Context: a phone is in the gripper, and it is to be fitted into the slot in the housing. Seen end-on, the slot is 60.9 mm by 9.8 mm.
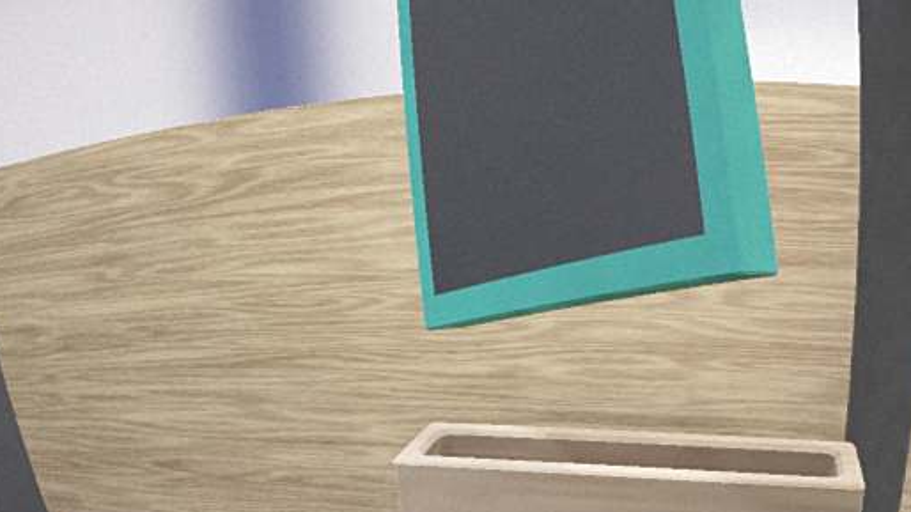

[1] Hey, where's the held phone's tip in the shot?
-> (574, 304)

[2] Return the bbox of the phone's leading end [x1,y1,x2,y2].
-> [422, 273, 782, 331]

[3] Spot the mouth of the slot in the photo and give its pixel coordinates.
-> (626, 450)

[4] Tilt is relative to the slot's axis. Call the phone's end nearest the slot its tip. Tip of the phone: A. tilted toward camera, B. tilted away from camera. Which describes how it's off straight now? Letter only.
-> A

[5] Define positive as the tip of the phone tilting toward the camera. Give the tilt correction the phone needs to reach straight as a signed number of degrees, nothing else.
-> -16

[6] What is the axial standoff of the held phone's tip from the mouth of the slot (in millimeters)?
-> 22 mm

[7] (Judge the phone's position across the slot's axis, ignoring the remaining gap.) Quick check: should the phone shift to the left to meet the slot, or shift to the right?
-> It should shift to the right.

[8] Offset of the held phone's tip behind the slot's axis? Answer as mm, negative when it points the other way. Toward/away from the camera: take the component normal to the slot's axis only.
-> -1

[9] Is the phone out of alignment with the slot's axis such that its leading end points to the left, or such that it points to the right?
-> right

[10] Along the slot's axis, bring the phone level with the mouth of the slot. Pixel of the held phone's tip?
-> (579, 455)

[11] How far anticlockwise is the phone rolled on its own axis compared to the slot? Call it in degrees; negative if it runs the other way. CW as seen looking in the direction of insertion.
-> -31

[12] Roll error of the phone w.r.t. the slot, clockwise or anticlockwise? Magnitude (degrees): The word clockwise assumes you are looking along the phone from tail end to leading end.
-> clockwise, 31°

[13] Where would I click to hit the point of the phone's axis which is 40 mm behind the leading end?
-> (544, 29)
